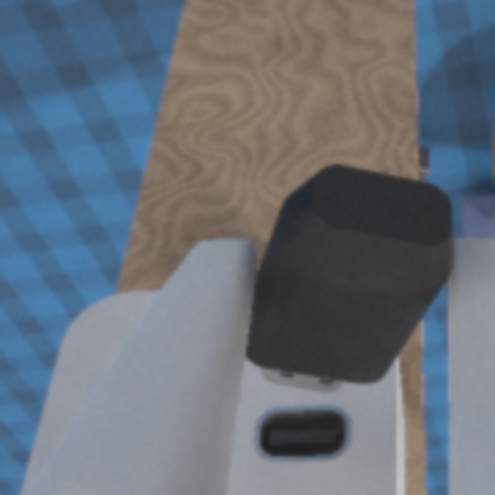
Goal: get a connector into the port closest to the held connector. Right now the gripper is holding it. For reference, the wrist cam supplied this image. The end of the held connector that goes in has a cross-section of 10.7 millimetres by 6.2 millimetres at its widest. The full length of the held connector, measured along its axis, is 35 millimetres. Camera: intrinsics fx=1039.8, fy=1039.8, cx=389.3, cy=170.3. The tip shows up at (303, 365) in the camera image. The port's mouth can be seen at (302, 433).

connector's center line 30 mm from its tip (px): (369, 233)
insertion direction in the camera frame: [0.06, 0.70, 0.71]
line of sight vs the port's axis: 32°
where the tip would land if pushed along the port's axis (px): (315, 421)
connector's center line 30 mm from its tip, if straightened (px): (267, 194)
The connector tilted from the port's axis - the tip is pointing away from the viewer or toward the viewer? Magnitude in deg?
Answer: away, 13°
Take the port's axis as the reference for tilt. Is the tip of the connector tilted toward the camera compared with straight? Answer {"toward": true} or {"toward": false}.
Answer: {"toward": false}
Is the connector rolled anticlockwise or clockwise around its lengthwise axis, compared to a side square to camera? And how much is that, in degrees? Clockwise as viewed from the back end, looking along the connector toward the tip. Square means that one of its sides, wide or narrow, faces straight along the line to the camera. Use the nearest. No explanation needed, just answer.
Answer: anticlockwise, 19°
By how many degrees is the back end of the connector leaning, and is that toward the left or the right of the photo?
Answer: 17°, toward the right.
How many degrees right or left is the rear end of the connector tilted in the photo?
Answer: 17° right.
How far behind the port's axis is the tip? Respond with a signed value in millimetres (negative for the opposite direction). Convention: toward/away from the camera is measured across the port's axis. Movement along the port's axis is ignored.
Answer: 1.2
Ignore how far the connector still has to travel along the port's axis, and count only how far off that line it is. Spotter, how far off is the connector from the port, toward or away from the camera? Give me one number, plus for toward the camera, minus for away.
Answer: -1.2 mm
